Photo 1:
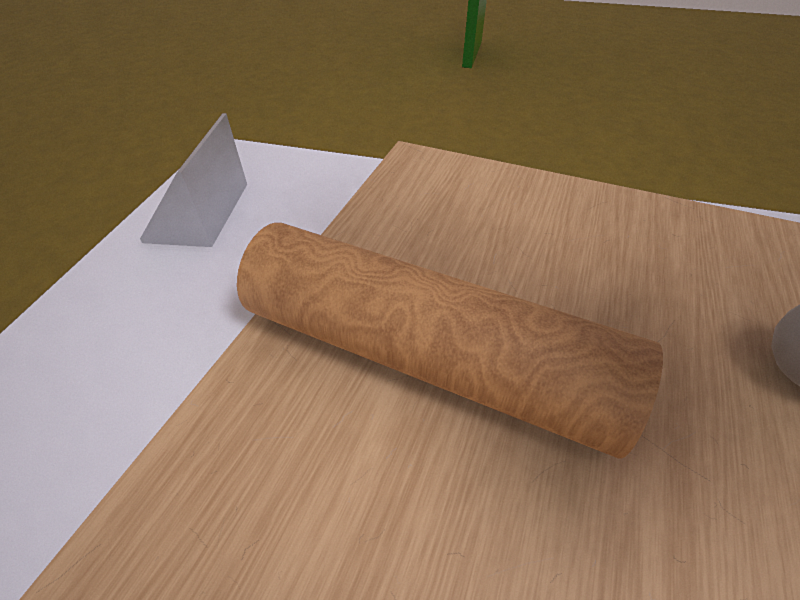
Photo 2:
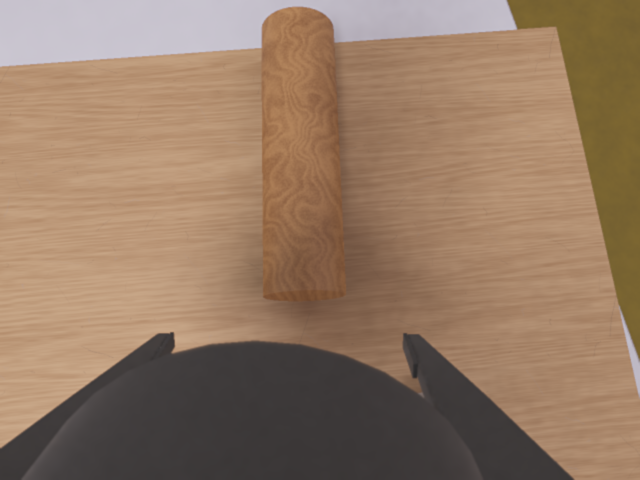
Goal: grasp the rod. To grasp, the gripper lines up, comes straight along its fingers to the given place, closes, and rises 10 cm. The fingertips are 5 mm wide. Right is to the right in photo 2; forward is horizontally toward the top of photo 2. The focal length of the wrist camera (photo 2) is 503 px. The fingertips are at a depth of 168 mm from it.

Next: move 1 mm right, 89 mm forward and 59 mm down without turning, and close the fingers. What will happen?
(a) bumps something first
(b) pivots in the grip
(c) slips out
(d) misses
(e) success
c

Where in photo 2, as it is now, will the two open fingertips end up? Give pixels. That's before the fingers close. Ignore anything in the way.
(222, 159) and (377, 160)

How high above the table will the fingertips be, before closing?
40 mm

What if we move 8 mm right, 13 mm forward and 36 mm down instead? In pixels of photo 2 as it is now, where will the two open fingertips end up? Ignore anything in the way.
(221, 311) and (406, 311)

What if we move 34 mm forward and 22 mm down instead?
(196, 252) and (390, 253)
